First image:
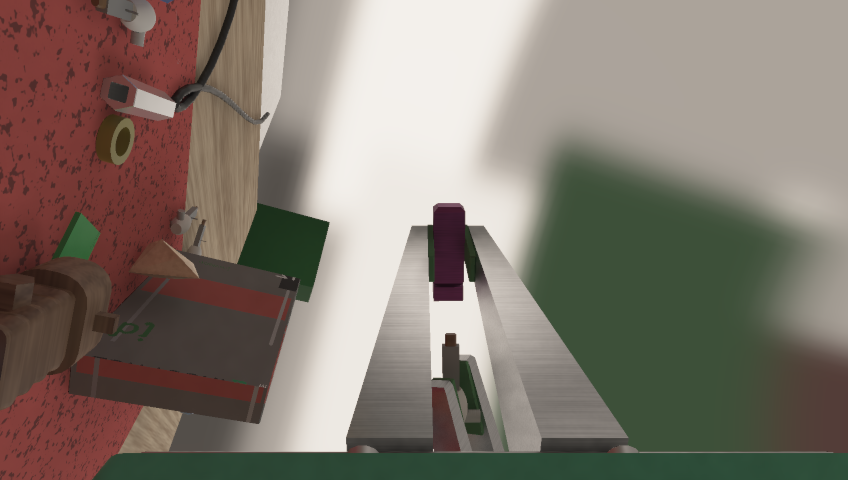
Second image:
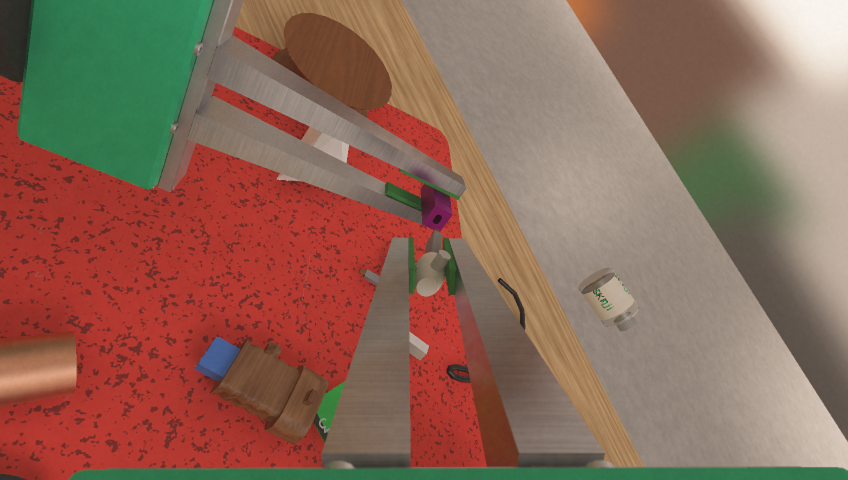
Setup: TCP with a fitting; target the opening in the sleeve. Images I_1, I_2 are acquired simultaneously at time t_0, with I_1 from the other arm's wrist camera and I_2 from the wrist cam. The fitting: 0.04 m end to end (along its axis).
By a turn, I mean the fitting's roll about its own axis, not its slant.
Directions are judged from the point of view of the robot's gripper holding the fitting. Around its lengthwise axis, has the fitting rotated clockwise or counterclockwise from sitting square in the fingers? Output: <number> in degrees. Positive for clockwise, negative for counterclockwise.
27

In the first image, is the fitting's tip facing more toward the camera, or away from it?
toward

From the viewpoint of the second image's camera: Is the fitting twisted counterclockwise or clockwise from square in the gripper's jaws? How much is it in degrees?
27° clockwise
